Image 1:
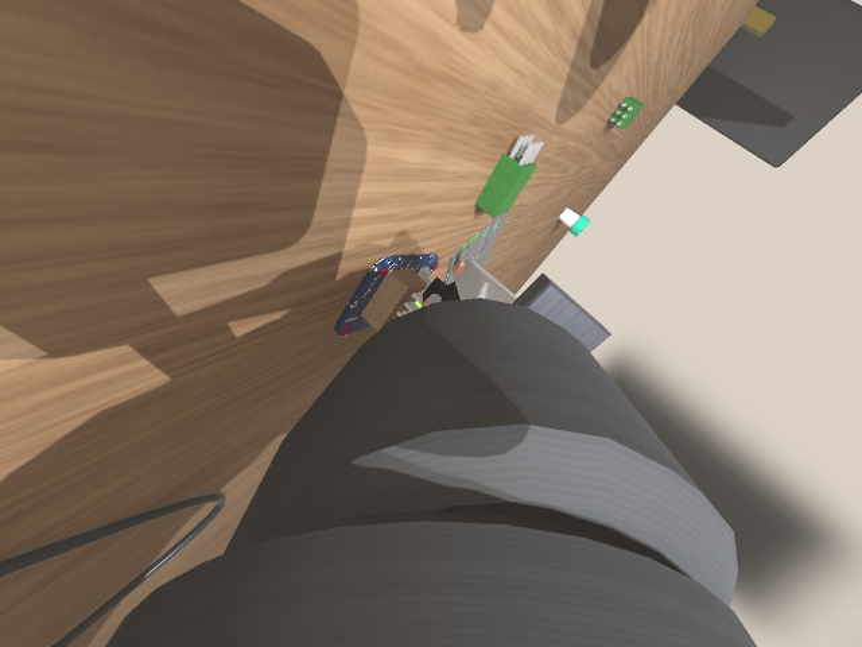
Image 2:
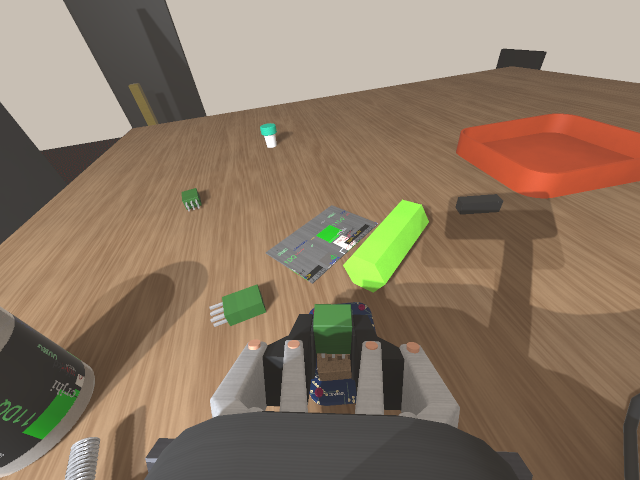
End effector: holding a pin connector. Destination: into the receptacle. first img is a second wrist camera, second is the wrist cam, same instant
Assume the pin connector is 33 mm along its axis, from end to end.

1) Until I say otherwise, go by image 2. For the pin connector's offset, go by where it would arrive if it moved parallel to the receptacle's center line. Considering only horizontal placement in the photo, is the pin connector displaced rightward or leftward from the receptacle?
It's displaced leftward.
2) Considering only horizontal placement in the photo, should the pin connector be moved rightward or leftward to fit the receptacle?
It should be moved rightward.
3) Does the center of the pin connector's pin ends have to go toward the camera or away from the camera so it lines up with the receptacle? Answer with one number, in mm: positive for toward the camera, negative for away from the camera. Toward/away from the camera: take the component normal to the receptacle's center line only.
1
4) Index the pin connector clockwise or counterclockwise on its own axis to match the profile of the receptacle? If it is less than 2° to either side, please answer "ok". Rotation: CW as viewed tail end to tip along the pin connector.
Counterclockwise
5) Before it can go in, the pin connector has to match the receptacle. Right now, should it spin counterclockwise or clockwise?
counterclockwise
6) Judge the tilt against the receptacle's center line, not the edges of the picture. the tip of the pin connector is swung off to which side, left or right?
left
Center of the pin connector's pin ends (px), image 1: (408, 302)
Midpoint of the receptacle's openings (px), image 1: (403, 307)
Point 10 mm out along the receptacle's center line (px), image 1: (420, 323)
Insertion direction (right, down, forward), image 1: [-0.73, -0.66, 0.19]
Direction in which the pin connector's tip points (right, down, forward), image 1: [-0.69, -0.70, 0.16]
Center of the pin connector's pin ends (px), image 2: (333, 351)
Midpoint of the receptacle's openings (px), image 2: (339, 352)
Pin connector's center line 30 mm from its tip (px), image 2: (332, 318)
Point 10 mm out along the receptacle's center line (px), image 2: (338, 342)
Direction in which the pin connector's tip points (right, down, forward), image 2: [0.04, 0.77, 0.64]
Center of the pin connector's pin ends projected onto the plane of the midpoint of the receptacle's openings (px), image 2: (333, 352)
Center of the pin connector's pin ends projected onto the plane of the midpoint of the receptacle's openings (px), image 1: (407, 301)
